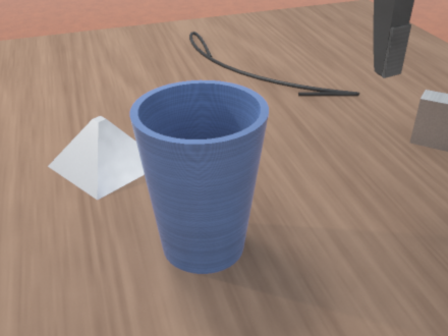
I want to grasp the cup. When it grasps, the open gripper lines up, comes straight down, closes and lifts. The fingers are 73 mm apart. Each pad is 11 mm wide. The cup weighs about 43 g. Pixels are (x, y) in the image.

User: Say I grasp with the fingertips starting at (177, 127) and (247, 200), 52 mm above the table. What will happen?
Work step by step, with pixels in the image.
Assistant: Way in: clear.
The fingers overlap it by 28 mm from their tips.
Width at the pads: 59 mm
Once gripped, the pads press on it about 5° from head-on.
Weight: about 43 g
Center of mass: (201, 185), 5 mm horizontally from the middle of where it's gripped
The pads can hold that.
Answer: It's held firmly, and lifts cleanly.
